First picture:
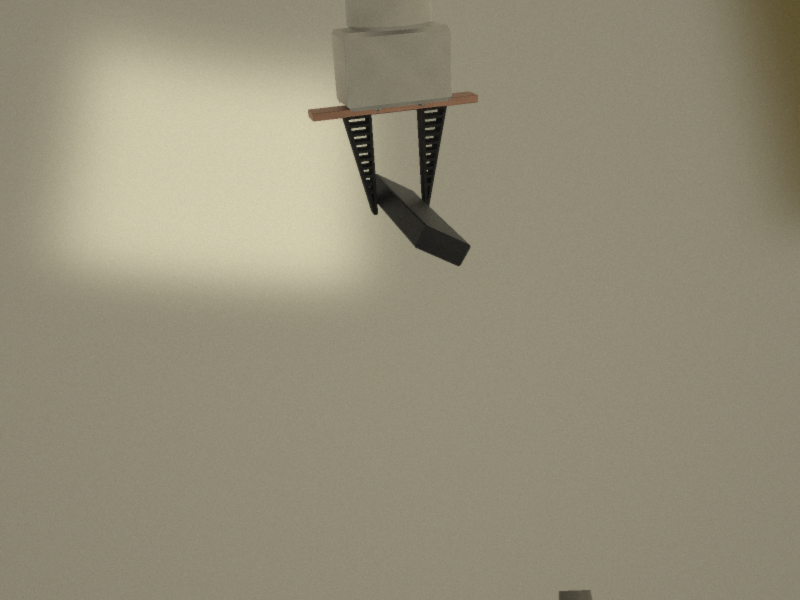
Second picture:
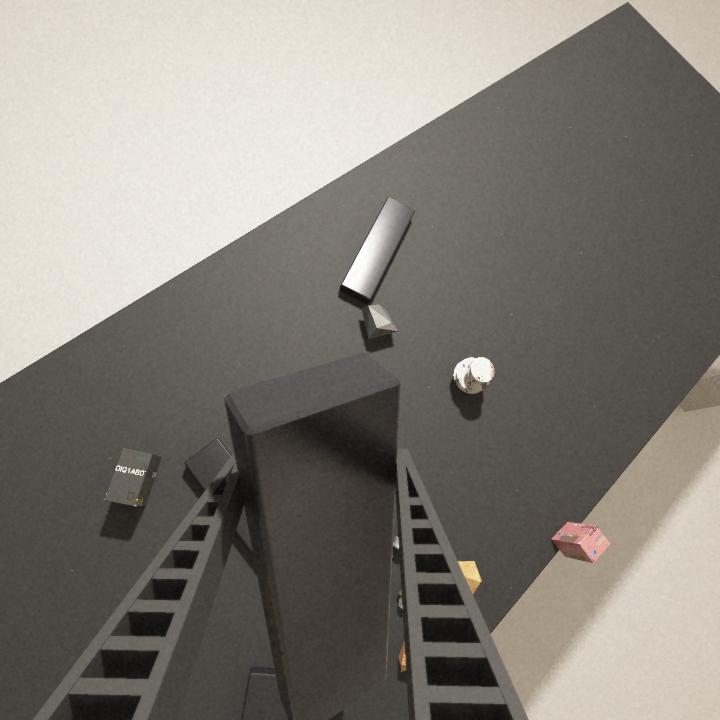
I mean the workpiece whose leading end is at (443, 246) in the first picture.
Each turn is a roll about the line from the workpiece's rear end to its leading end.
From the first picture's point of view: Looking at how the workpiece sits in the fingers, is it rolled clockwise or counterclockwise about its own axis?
clockwise
